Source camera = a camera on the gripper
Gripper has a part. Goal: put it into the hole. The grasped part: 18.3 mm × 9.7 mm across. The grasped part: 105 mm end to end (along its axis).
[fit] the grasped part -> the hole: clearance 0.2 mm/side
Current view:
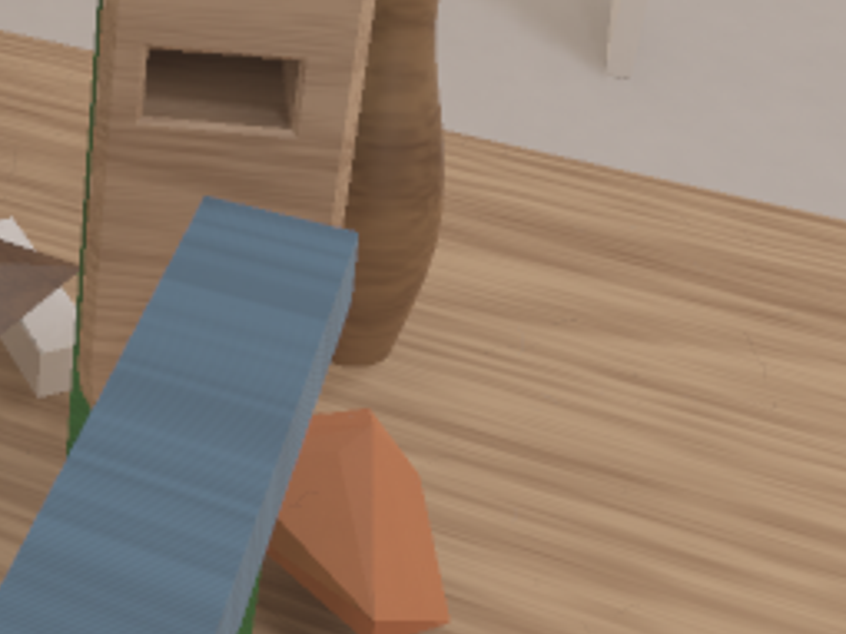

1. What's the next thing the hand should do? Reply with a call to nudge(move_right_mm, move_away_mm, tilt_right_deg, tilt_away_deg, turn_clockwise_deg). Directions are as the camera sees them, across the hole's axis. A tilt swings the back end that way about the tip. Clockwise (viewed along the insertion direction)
nudge(-5.2, -13.9, 17, 3, 2)
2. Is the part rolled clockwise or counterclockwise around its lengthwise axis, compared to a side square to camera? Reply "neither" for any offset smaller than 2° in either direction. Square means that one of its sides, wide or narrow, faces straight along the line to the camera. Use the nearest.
counterclockwise
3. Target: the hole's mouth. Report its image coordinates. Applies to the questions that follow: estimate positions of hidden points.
[219, 91]
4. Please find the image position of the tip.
[278, 245]
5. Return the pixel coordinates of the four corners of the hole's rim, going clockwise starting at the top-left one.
[147, 50], [300, 63], [291, 132], [141, 119]
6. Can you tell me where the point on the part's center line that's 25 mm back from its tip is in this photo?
[224, 371]
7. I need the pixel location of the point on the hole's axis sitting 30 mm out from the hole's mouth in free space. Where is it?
[230, 233]
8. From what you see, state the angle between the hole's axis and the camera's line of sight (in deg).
30.6
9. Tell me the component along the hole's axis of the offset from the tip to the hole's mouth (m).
0.0132
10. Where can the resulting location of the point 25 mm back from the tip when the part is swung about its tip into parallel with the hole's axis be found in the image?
[294, 386]
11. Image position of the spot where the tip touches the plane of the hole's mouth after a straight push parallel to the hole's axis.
[270, 183]
